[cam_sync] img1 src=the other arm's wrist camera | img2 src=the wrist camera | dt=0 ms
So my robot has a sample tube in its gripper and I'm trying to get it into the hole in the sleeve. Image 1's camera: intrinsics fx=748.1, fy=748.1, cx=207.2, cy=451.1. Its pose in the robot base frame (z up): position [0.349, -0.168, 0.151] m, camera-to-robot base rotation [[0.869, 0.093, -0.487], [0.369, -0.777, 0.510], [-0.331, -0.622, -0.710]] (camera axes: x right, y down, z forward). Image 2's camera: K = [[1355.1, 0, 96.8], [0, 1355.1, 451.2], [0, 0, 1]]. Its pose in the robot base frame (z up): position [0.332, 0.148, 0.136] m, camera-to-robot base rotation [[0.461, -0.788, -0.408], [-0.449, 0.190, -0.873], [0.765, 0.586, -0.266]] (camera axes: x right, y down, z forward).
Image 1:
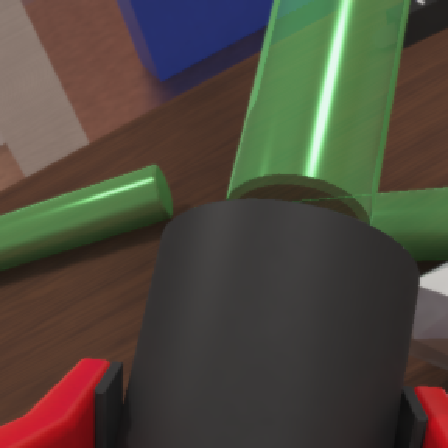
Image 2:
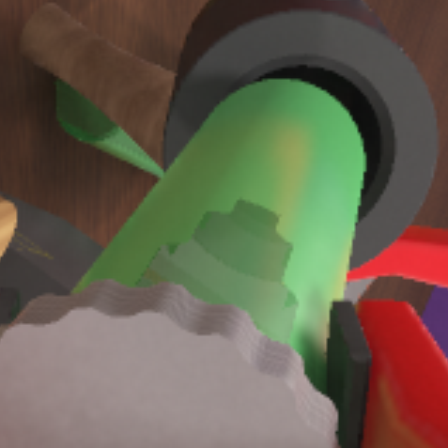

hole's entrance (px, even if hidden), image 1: (287, 266)
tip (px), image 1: (295, 227)
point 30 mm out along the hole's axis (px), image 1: (317, 113)
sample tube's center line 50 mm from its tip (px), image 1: (338, 16)
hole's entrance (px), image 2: (298, 152)
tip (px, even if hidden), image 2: (278, 164)
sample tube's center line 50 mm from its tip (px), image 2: (242, 246)
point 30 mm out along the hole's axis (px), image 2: (308, 197)
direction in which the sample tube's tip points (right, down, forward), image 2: [0.21, -0.40, 0.89]
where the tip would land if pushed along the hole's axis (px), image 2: (277, 151)
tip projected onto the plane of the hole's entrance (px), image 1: (286, 274)

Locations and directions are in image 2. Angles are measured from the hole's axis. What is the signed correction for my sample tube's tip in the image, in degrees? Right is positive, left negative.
-7°

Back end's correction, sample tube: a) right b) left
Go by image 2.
a

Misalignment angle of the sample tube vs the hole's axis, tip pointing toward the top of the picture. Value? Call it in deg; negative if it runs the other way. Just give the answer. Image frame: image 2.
-1

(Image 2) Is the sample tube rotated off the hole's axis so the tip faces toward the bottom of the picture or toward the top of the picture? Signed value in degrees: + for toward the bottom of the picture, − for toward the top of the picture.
1

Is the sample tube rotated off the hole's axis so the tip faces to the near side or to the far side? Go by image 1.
near side
